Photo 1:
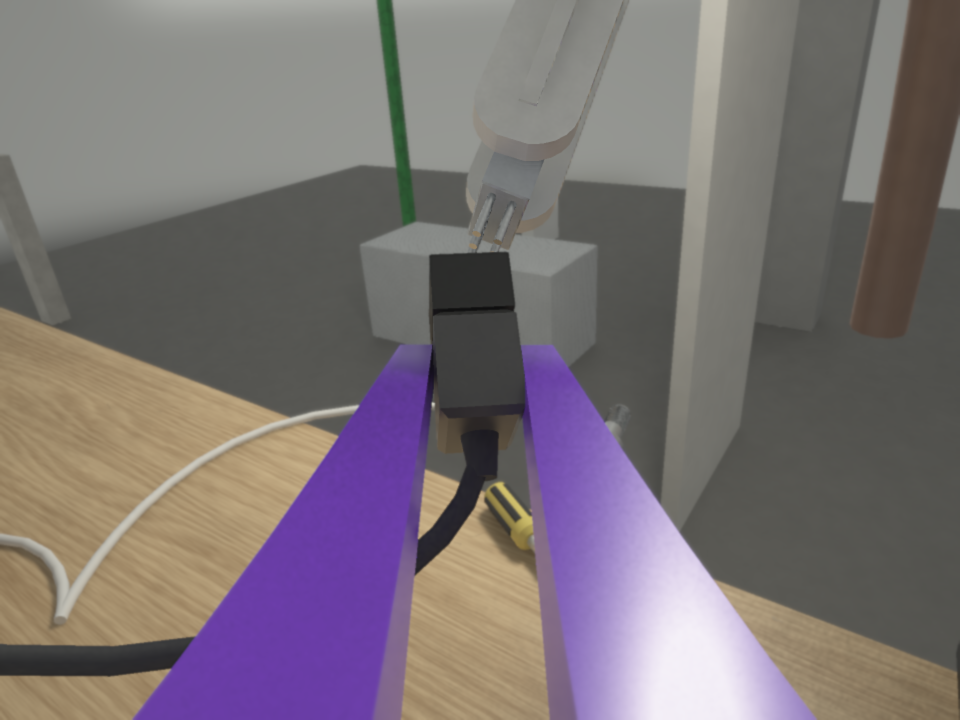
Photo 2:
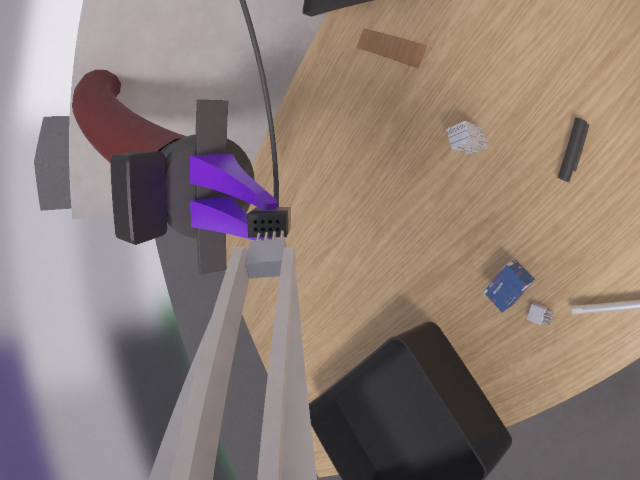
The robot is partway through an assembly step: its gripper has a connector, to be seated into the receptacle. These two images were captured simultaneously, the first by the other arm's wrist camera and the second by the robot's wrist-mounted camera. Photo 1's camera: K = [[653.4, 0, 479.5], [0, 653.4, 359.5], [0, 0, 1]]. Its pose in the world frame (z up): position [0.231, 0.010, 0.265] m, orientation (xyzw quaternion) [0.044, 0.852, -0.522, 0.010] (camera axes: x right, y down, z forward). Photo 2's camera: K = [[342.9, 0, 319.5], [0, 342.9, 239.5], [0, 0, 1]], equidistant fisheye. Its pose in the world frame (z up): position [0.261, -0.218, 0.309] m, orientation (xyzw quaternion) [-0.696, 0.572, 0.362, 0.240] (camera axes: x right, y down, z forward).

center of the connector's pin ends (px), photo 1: [481, 255]
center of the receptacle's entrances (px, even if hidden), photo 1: [465, 284]
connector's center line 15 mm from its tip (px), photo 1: [508, 187]
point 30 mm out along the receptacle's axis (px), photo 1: [451, 132]
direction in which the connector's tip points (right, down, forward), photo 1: [-0.31, 0.85, -0.42]
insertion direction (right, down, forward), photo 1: [0.09, 0.91, -0.40]
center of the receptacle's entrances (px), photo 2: [266, 225]
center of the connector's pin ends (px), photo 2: [271, 236]
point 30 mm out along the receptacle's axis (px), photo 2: [253, 240]
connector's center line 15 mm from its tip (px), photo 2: [267, 257]
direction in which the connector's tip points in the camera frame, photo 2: [0.00, -0.60, 0.80]
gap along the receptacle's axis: 0.7 cm
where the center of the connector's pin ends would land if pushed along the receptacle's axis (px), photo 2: [273, 232]
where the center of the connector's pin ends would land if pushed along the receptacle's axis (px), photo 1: [485, 294]
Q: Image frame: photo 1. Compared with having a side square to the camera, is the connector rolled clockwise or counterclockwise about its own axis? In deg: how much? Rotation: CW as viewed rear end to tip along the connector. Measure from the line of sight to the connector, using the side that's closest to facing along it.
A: 2 degrees clockwise
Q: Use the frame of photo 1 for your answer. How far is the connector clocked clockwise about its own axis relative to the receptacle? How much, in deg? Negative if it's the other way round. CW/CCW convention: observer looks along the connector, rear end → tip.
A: -6
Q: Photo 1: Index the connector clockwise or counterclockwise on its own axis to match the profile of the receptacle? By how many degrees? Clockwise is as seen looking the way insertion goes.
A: 6 degrees clockwise
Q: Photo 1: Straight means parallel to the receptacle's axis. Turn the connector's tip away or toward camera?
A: away
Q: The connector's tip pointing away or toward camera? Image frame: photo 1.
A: toward
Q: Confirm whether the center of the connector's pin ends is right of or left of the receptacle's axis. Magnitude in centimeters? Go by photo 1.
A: 0.3 cm right
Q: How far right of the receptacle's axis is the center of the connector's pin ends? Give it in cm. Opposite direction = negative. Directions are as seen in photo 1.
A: 0.3
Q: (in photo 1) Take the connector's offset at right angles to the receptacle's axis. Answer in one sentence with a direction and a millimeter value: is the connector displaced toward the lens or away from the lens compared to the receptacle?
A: It is displaced 4 mm away from the lens.
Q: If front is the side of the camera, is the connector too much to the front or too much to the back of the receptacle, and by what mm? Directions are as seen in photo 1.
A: Too much to the back, 4 mm.
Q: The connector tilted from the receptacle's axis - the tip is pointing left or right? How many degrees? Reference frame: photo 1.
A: 23 degrees left
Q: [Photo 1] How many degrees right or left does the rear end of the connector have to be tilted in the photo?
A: 23° left.
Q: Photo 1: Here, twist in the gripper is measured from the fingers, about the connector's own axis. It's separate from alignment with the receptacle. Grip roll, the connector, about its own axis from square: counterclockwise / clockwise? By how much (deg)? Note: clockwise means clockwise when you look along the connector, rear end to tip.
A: 6 degrees counterclockwise
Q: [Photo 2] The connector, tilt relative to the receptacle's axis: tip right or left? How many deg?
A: 1 degree left
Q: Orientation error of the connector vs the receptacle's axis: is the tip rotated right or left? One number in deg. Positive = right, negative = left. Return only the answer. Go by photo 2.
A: -1
